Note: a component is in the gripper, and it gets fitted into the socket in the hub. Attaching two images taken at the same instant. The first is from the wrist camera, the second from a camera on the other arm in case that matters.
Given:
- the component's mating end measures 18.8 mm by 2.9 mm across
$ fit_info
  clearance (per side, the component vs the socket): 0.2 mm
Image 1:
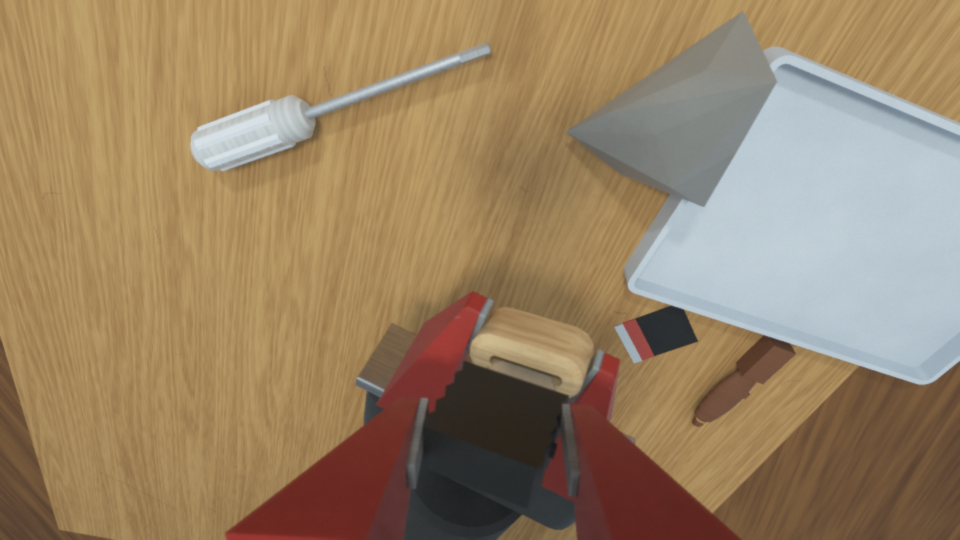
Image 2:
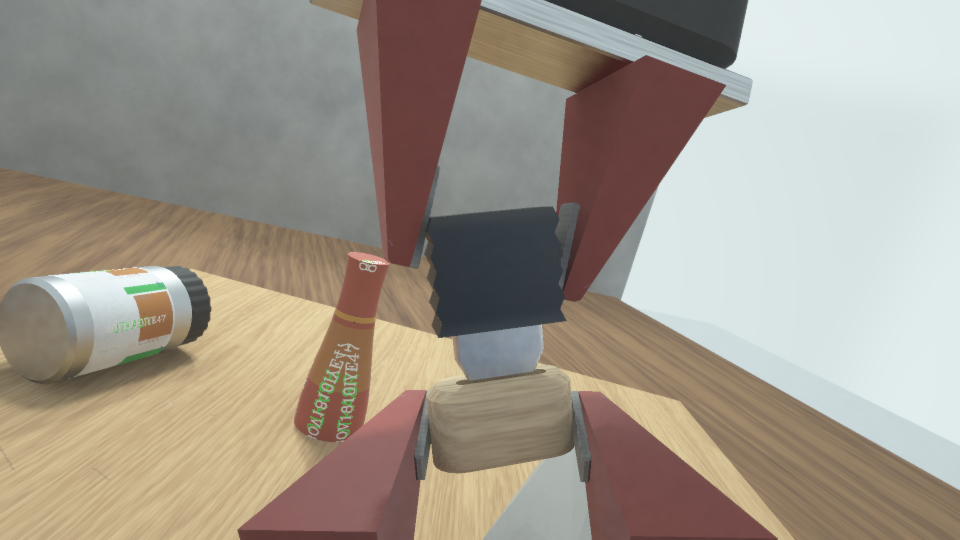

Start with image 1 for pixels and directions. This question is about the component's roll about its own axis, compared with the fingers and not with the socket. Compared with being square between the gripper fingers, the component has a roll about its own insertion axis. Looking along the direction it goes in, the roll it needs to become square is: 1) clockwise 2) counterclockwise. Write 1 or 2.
2

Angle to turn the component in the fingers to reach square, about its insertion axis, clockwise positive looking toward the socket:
-6°
